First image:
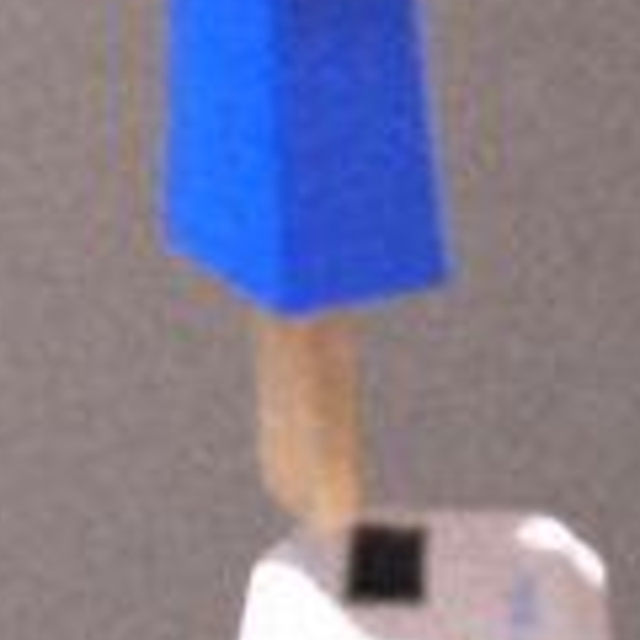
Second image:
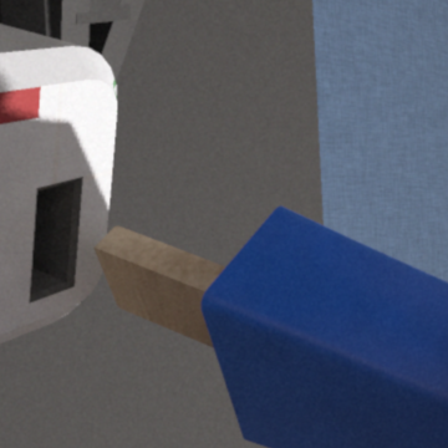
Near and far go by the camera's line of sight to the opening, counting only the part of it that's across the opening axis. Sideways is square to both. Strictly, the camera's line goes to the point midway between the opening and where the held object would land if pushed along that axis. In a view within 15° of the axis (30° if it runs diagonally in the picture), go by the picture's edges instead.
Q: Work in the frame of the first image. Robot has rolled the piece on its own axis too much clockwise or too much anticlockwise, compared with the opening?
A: anticlockwise
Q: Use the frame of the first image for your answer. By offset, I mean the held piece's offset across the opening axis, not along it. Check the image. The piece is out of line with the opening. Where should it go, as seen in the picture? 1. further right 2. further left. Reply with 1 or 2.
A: 1
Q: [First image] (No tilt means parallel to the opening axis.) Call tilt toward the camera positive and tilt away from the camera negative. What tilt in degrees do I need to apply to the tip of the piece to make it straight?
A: -2.0°
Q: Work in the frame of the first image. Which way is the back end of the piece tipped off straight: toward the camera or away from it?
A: The back end is tipped away from the camera.
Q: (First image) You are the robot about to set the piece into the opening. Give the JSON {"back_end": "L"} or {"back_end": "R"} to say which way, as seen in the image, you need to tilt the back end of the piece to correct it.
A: {"back_end": "R"}
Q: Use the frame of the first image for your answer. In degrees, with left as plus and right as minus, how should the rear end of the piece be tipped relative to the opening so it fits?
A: -1.9°
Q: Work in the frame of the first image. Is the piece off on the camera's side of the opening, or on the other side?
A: the other side
